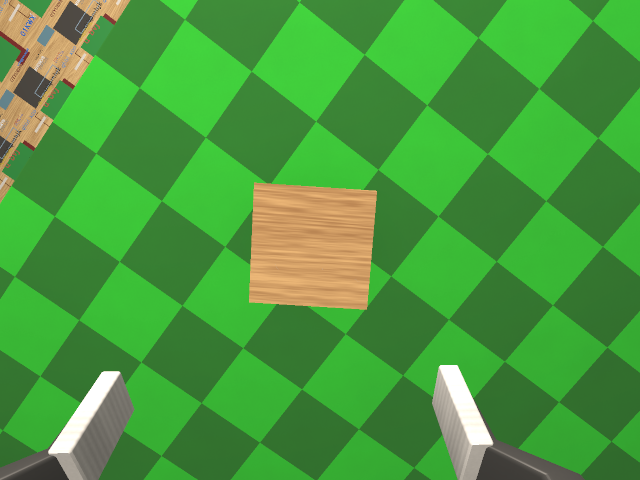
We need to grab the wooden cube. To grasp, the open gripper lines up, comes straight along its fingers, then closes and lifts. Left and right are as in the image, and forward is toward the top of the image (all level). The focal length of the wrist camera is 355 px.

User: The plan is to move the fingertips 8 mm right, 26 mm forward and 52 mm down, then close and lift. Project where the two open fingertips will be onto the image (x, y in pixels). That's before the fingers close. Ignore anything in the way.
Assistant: [201, 278] and [418, 274]

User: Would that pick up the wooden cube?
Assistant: No.
